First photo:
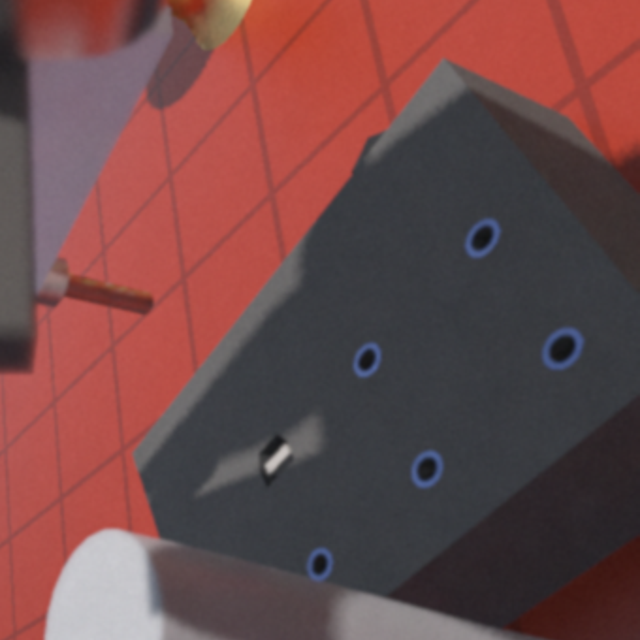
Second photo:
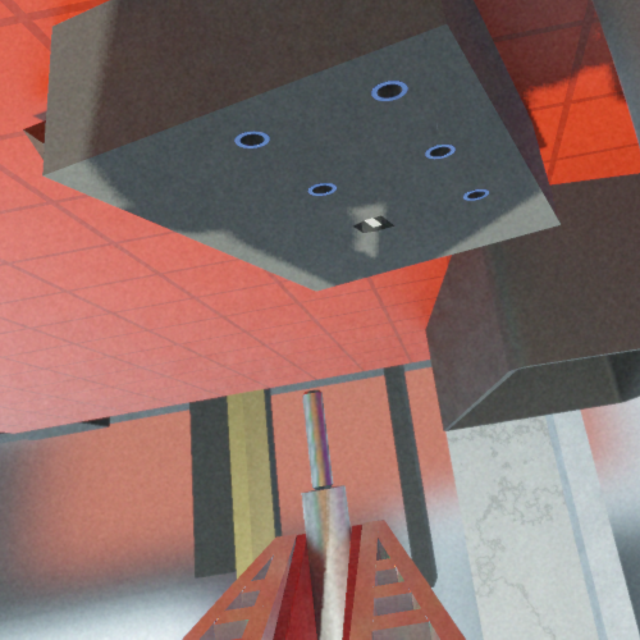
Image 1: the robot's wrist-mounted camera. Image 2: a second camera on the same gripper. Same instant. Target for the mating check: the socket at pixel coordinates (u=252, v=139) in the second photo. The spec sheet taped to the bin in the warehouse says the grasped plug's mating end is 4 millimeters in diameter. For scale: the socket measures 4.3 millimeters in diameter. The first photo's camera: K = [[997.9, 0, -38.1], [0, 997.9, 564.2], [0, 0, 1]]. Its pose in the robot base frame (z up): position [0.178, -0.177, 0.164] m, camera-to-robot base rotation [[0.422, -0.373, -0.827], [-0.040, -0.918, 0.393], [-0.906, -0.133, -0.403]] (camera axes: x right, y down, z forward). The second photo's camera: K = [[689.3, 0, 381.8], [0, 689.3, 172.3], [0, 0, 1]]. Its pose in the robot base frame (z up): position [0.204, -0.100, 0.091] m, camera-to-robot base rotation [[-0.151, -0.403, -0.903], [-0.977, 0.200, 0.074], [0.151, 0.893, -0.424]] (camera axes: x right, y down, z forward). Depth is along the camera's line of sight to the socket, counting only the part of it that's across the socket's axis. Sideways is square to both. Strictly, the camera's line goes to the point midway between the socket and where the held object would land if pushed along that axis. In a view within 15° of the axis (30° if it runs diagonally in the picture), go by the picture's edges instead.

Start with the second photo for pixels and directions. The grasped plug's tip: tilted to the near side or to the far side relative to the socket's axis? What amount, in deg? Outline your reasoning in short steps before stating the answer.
If it were straight, the grasped plug would be seen about 81° from end-on
It's seen about 85° from end-on
Its rear end leans 85 - 81 = 4° to the far side, so its tip points to the near side
Final answer: near side, 4°
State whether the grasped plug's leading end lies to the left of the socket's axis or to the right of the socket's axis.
right
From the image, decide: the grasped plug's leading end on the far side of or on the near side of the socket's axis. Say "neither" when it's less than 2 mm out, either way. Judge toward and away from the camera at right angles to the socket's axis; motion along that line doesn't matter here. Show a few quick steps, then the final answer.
The second photo: tip at (311, 390), socket at (252, 139)
The first photo: tip at (149, 304), socket at (482, 238)
Let g be the gap along the axis, d the offset away from the second photo's camera, and s the offset to the right in the second photo
s ≈ 6.5 mm
In the second photo it looks 50.5 mm out along the axis: 0.87 g + 0.49 d - 0.01 s = 50.5
In the first photo it looks 28.4 mm across the axis (down is positive): 0.64 d + 0.77 s = 28.4
Solving: g = 37.5 mm, d = 36.6 mm
Final answer: far side
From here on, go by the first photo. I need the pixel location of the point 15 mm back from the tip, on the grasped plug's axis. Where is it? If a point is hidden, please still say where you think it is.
(73, 286)
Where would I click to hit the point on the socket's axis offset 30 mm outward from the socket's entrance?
(340, 184)
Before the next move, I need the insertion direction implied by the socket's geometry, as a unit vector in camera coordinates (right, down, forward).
[0.91, 0.13, 0.40]
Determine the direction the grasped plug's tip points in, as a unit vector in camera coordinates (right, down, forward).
[0.93, 0.11, 0.35]
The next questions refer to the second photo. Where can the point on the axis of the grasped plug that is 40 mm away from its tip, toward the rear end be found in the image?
(339, 623)
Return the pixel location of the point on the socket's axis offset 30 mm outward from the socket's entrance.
(266, 309)
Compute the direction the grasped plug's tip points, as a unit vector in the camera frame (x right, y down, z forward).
[-0.16, -0.92, 0.36]
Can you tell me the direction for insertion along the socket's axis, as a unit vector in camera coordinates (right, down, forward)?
[-0.15, -0.89, 0.42]
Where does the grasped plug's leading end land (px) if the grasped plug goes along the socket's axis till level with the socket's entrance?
(293, 216)
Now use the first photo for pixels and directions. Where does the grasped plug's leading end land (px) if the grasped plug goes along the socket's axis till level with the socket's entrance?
(313, 351)
